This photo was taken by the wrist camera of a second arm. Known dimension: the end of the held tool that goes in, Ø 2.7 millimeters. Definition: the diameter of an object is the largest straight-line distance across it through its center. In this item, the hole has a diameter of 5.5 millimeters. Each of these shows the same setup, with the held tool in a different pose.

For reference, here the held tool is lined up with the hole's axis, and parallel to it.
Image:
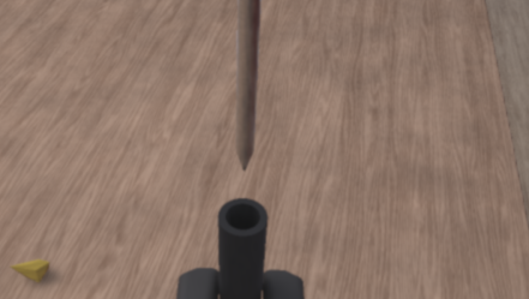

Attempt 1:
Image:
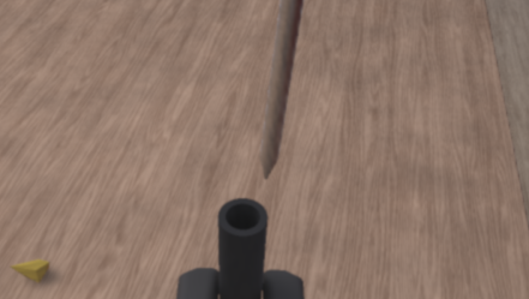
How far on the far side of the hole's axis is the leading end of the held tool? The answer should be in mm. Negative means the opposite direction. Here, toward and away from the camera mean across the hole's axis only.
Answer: -2
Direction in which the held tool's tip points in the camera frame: [-0.08, 0.61, 0.79]
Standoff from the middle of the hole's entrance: 10 mm

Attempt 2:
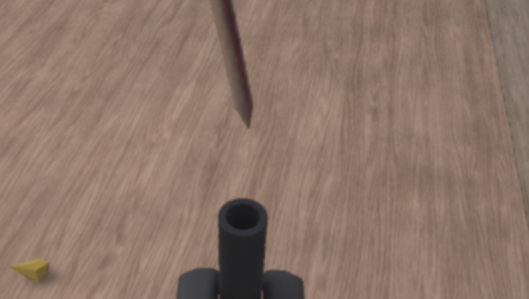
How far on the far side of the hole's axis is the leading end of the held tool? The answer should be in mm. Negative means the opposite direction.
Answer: 0
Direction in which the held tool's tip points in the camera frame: [0.18, 0.56, 0.81]
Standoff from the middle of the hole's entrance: 18 mm
